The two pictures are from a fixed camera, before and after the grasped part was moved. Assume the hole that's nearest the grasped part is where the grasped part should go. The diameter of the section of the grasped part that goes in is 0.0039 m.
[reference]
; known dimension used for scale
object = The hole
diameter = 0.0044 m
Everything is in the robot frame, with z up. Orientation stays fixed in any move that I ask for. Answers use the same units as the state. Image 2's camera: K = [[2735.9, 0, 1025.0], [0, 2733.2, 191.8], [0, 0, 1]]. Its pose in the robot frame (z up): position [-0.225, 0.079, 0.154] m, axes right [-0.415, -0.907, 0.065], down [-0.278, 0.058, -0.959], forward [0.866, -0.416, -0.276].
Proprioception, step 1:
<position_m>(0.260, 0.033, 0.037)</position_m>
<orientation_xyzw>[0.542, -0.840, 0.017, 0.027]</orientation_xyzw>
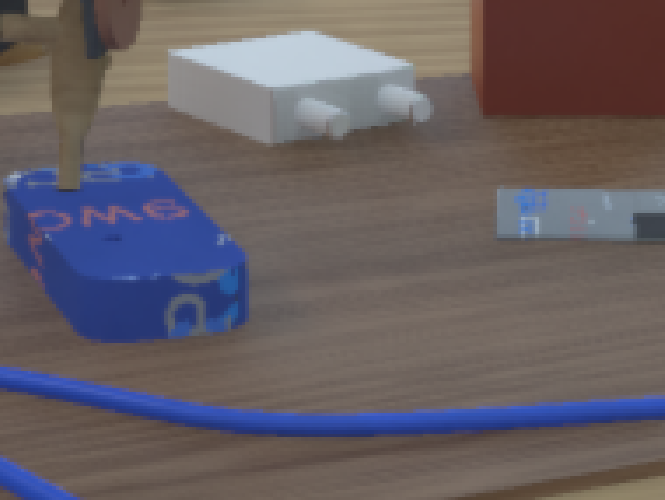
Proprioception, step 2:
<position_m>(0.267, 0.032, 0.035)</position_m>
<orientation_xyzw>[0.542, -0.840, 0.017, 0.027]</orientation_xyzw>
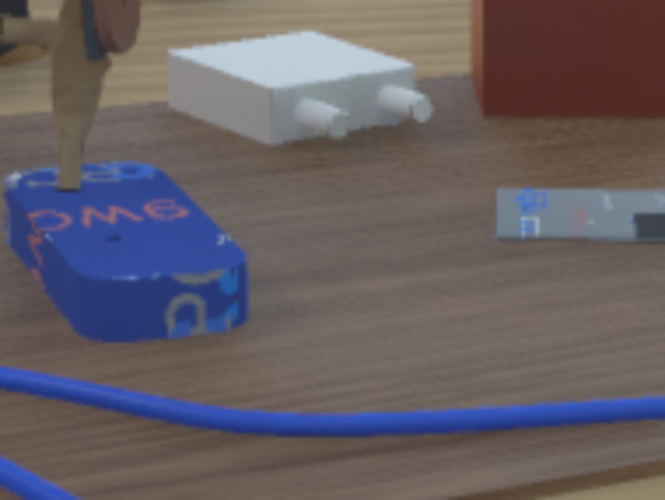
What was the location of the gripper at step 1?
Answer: (0.260, 0.033, 0.037)
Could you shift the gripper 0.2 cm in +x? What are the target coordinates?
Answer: (0.269, 0.032, 0.035)
